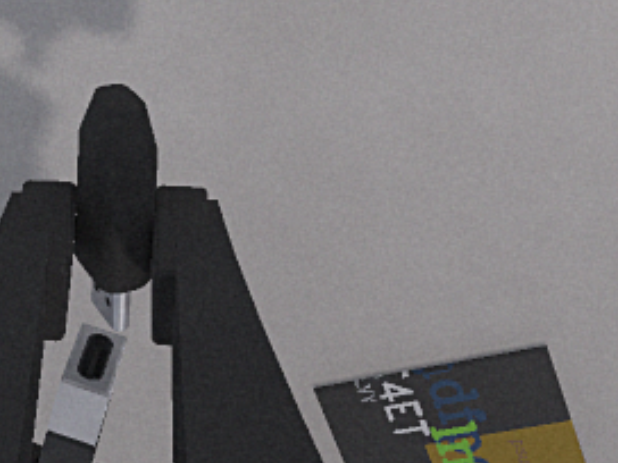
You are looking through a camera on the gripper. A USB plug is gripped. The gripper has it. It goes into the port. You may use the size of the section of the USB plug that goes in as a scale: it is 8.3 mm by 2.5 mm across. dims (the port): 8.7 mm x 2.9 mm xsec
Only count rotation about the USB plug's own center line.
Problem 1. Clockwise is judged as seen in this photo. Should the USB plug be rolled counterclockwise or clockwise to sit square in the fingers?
clockwise
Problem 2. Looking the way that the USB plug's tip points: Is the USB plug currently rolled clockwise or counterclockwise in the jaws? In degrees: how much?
28° counterclockwise
